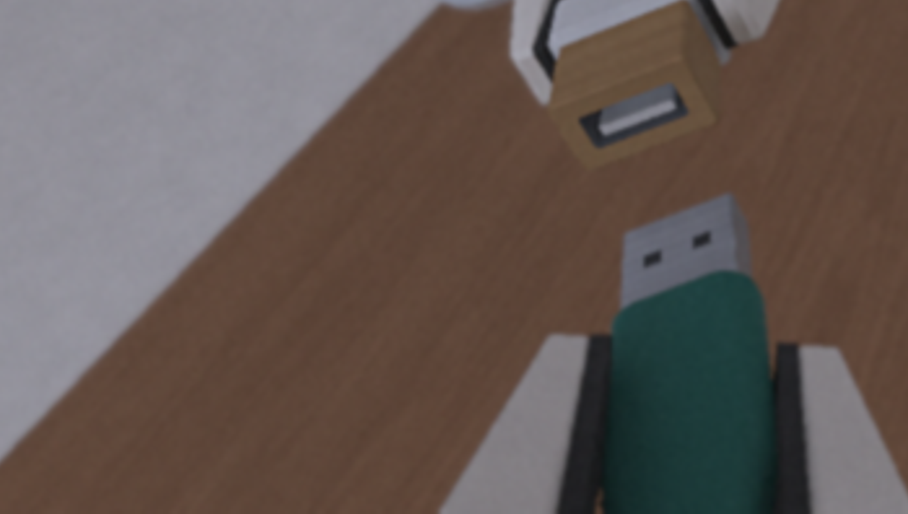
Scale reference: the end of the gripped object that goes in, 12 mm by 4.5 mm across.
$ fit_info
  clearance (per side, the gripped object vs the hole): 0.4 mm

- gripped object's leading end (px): (686, 227)
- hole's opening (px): (633, 116)
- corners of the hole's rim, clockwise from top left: (576, 118), (672, 81), (691, 114), (596, 150)
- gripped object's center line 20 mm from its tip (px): (688, 378)
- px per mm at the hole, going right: 8.3
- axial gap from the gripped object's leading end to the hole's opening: 22.6 mm
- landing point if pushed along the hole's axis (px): (690, 95)

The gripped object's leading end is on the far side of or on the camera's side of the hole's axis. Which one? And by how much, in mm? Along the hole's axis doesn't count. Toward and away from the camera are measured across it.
3.5 mm to the camera's side

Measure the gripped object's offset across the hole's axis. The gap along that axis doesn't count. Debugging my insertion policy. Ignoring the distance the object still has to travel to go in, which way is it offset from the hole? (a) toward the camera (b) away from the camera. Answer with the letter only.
a

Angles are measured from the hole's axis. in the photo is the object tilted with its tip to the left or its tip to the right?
left

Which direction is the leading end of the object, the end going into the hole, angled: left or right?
left

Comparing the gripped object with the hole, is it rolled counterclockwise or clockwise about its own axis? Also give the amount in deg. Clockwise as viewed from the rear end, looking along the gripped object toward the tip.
1.0° clockwise

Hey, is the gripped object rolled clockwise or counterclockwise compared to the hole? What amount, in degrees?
1.0° clockwise

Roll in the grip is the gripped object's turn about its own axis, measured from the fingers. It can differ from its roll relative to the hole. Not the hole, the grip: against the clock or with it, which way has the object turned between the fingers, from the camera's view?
against

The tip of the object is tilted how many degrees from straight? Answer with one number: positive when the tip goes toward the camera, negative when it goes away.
-3.4°
